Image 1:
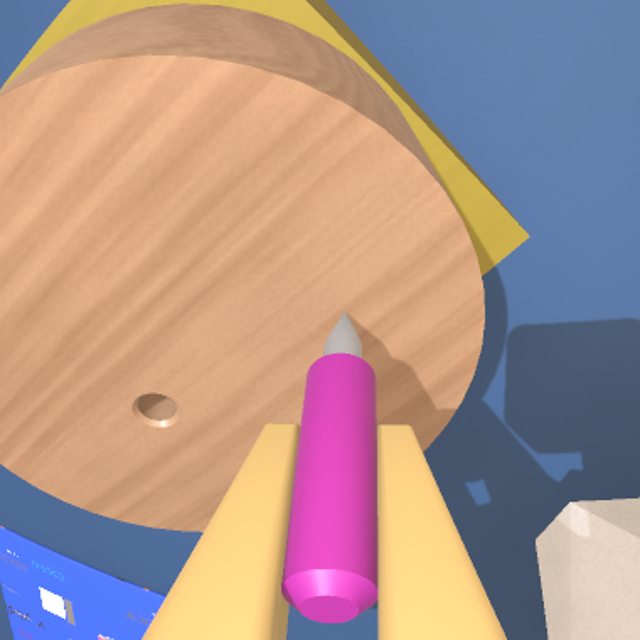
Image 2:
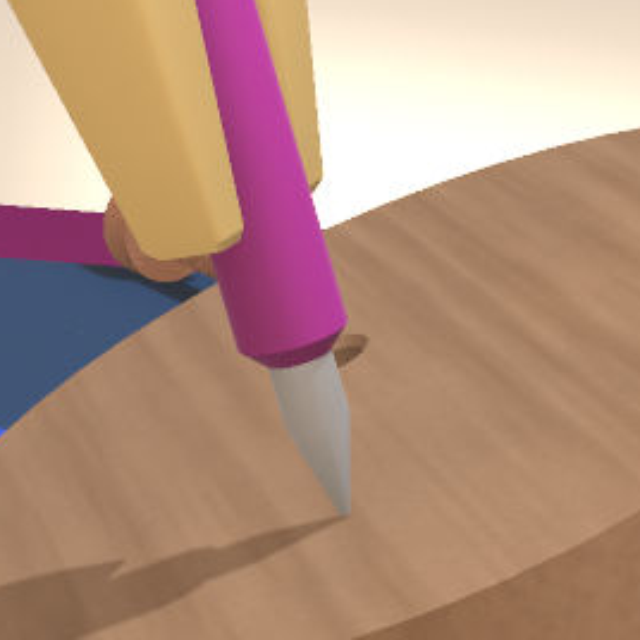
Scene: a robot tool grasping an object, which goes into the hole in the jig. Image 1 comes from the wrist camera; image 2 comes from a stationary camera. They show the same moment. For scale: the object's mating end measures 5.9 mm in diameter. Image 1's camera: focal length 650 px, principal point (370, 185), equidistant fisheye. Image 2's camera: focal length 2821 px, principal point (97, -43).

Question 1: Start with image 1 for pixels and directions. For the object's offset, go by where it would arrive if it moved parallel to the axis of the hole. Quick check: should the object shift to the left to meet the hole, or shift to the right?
It should shift to the left.

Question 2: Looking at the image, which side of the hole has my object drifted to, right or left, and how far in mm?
Right, 32.9 mm

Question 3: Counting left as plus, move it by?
32.9 mm

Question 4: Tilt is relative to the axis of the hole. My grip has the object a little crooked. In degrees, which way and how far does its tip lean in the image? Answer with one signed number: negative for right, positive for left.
-9°

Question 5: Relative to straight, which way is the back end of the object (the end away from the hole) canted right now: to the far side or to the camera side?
Camera side

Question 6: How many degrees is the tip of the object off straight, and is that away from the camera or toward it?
3°, away from the camera

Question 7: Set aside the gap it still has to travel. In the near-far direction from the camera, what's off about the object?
It's too near the camera.

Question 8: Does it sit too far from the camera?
No.
